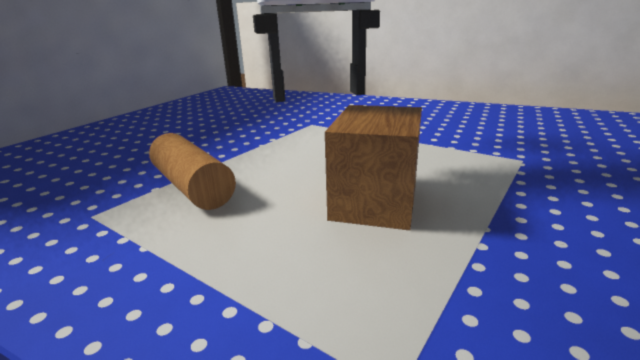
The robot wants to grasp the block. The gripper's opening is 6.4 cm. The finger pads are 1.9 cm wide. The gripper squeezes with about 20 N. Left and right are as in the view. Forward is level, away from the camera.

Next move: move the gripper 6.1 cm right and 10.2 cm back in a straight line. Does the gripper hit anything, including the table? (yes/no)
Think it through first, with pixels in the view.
Path of the gripper's tip: [319, 96] to [413, 126]
Height above the table: 8.1 cm to 8.1 cm
Nothing is in the way.
Answer: no
